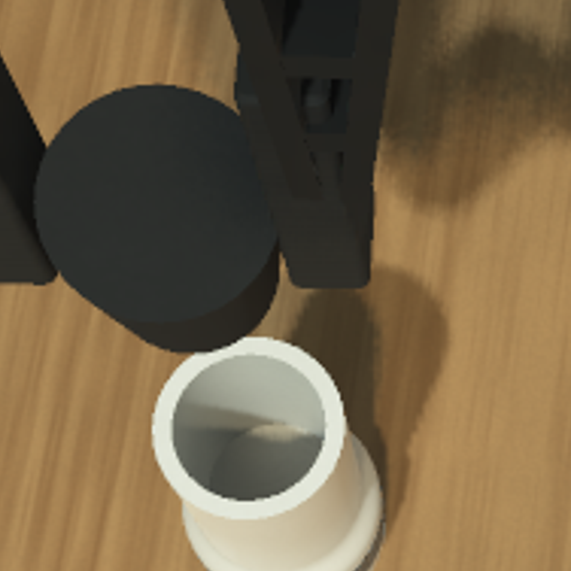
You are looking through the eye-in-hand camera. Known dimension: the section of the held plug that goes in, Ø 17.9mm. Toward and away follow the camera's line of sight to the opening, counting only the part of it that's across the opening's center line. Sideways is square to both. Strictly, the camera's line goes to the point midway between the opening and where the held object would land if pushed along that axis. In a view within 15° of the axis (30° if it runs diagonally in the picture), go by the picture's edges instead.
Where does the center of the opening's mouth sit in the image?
(248, 426)
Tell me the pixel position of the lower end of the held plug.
(191, 267)
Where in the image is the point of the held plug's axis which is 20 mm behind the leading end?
(172, 229)
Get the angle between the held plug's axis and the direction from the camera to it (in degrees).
10
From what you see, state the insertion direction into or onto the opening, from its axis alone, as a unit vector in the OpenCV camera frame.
[-0.07, 0.26, 0.96]
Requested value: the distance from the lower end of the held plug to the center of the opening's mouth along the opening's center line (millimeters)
46.2
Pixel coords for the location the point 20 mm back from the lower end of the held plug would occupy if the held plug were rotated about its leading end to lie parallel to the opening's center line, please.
(155, 182)
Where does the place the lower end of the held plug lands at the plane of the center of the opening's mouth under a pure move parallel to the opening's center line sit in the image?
(249, 404)
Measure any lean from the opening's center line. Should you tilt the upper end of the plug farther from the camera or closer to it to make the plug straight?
farther
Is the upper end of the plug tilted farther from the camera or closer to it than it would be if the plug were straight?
closer
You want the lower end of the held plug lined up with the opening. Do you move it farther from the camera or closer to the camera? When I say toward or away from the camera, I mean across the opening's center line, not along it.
Closer
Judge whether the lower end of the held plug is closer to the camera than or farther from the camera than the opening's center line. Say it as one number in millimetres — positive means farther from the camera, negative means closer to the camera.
2.5
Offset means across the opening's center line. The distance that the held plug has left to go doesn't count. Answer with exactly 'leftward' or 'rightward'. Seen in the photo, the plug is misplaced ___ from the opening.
rightward
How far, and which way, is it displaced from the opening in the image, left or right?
1.1 mm right
